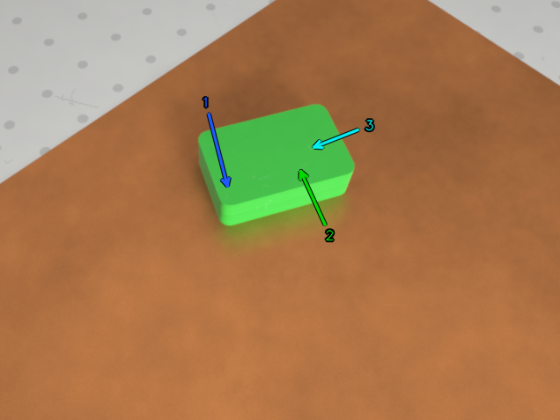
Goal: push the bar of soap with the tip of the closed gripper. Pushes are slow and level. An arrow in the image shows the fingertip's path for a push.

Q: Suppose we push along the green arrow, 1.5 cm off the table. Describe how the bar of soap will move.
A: It slides, and turns counterclockwise by about 25° (seen from above).

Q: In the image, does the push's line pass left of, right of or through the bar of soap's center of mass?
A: Right of it

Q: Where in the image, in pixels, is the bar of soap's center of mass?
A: [273, 163]

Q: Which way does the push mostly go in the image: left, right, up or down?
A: up

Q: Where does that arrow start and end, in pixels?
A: From [324, 224] to [300, 171]
